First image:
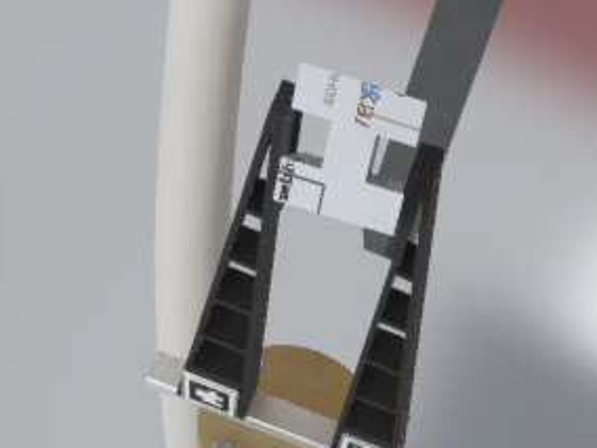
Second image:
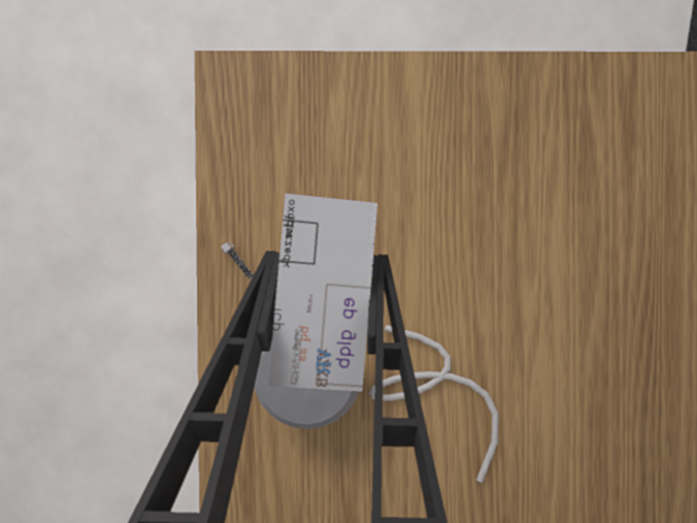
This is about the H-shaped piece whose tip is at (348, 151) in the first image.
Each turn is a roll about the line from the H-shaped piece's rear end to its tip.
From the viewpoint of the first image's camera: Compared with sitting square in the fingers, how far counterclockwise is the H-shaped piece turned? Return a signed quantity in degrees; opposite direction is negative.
6
